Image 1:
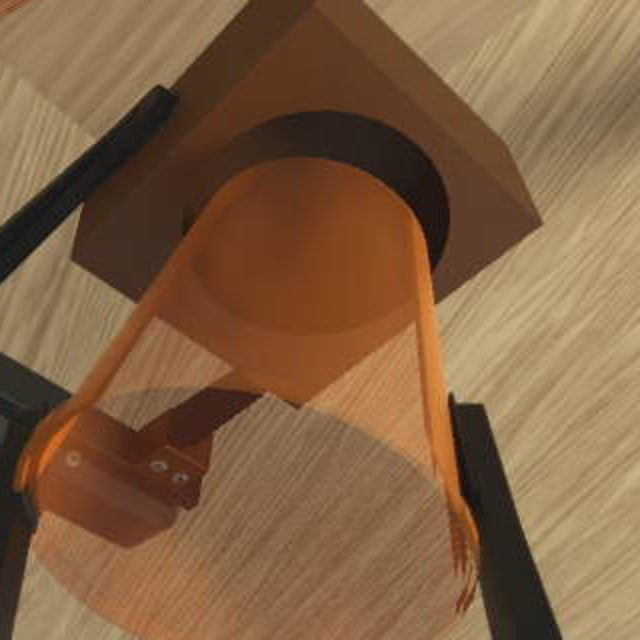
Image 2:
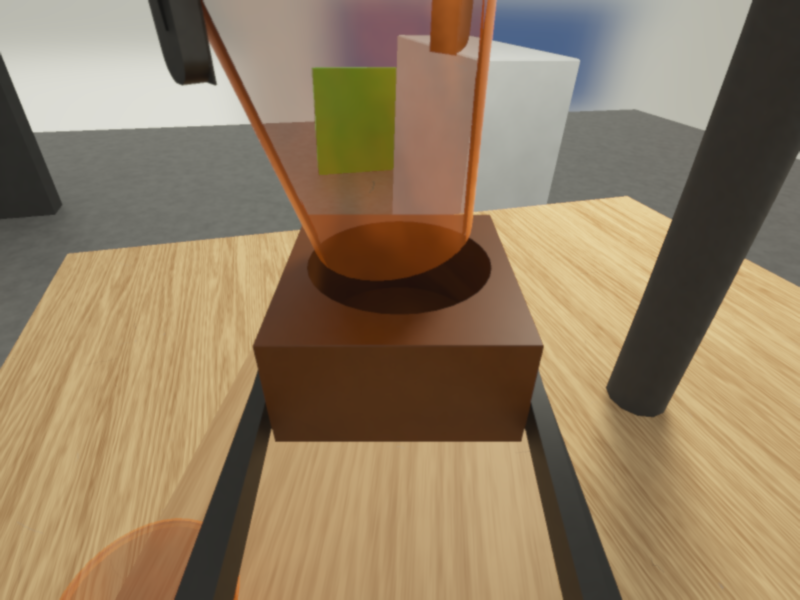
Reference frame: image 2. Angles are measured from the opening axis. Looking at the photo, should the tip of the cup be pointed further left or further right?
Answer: It should be pointed further left.
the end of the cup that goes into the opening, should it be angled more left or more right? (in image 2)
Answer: left
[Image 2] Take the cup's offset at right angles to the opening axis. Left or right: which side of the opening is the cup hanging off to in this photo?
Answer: left
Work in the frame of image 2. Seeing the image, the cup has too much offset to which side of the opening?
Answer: The left
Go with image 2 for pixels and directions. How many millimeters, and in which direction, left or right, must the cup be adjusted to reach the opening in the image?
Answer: 2.0 mm, right
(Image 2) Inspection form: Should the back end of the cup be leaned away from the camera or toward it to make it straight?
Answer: The back end should be leaned 8° away from the camera.
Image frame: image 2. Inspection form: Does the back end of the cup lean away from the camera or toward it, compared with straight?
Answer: The back end leans 8° toward the camera.
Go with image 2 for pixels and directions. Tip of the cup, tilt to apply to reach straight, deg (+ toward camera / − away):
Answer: 8°
